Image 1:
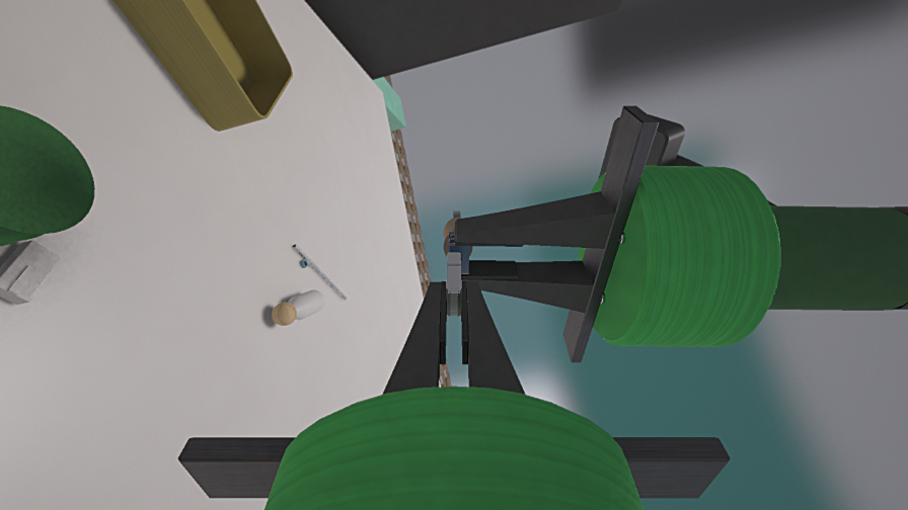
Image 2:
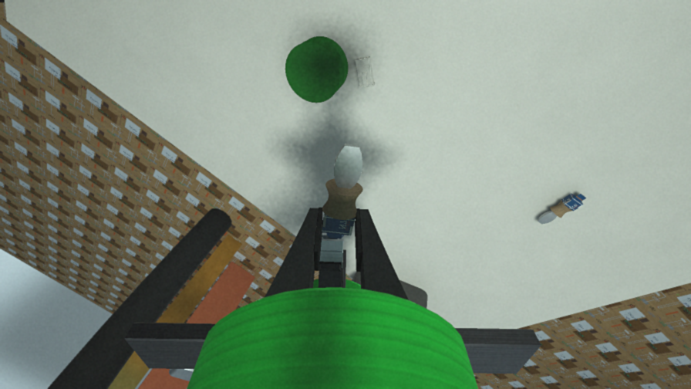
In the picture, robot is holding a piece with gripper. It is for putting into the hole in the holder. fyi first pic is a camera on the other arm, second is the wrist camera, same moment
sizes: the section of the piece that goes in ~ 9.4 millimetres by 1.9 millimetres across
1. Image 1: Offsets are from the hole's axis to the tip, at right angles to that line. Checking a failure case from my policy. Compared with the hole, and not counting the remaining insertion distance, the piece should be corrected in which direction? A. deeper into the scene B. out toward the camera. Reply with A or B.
B
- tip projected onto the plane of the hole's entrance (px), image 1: (459, 270)
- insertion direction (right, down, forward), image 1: [0.00, 0.59, -0.81]
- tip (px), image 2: (335, 237)
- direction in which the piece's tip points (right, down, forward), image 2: [-0.15, 0.80, 0.58]
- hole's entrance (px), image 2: (330, 237)
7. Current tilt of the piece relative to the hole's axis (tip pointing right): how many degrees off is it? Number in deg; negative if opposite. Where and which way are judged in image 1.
+1
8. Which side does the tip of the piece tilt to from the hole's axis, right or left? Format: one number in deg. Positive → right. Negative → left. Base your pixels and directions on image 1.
+1
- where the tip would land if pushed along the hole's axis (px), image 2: (335, 240)
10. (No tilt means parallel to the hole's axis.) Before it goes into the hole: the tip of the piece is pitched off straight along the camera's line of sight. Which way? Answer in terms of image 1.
Toward the lens
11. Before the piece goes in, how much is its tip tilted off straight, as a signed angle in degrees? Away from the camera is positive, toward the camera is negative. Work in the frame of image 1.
-7°
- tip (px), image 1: (459, 266)
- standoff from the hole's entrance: 2.7 mm
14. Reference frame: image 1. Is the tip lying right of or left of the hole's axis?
right
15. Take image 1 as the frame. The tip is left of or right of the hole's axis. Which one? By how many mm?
right, 2.5 mm
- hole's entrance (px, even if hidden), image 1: (453, 266)
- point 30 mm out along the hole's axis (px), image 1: (453, 228)
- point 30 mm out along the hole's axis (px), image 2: (330, 194)
